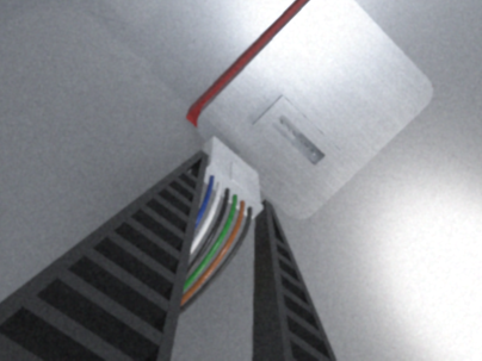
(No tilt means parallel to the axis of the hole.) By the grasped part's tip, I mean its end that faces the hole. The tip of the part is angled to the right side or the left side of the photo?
It is angled to the right side.

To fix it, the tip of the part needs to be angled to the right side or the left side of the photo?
It needs to be angled to the left side.

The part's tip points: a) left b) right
b

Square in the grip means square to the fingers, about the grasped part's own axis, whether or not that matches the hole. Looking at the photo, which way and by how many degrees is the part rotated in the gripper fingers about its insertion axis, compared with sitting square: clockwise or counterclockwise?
clockwise, 5.9°

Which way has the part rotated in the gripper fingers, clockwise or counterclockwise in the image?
Clockwise

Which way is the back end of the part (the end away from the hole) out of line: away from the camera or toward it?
Away from the camera

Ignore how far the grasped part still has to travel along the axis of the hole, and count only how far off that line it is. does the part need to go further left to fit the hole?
no

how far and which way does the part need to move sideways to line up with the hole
31.8 mm right

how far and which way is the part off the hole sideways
31.8 mm left
